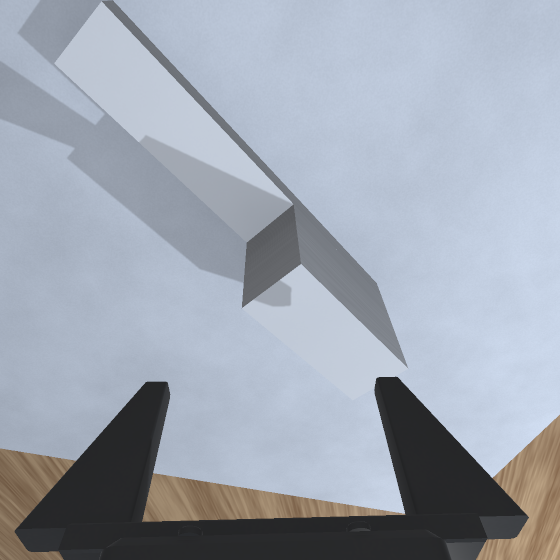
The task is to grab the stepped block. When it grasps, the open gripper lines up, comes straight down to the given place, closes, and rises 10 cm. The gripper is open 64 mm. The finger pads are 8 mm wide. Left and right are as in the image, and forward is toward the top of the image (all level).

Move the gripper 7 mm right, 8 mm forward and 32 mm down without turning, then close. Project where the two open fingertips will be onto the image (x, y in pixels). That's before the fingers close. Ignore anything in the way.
[201, 304] and [378, 301]

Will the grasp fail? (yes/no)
yes

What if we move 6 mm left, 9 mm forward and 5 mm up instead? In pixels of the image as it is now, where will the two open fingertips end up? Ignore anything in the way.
[141, 381] and [362, 376]

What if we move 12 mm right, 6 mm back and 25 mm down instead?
[218, 345] and [392, 342]

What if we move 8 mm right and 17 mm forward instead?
[189, 348] and [410, 344]

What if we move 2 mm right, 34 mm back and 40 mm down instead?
[201, 371] and [350, 369]
